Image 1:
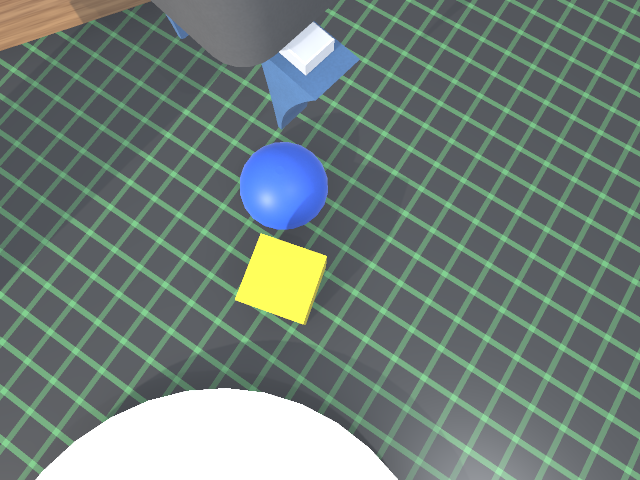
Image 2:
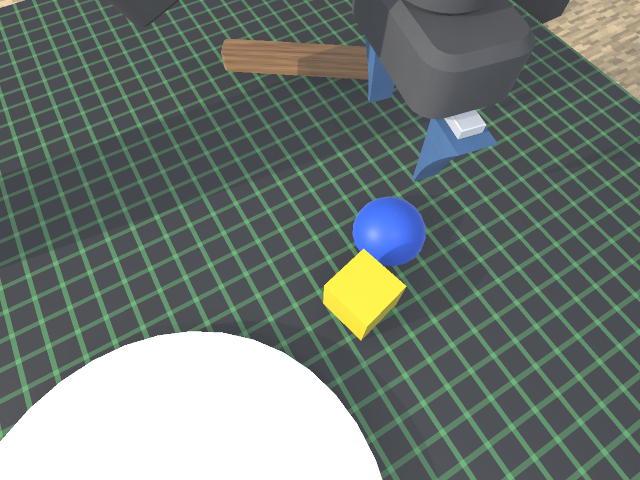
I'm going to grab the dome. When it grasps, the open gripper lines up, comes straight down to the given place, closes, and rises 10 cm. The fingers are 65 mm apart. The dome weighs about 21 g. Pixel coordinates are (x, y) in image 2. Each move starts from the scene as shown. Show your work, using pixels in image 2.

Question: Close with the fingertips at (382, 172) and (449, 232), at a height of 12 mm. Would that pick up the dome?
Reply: Way in: clear.
The fingers overlap it by 6 mm from their tips.
They meet a corner or a slope.
That's too steep for friction to hold.
Answer: No.

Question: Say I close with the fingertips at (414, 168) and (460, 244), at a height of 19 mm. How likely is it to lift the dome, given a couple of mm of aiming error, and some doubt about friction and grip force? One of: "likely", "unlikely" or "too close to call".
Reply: Way in: clear.
Between the pads: nothing. They close 8 mm to the side of it.
Answer: unlikely

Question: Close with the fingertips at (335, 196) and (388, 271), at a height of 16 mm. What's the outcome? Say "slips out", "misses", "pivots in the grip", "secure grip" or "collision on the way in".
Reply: Way in: a finger hits the plastic cube at (385, 268).
Answer: collision on the way in
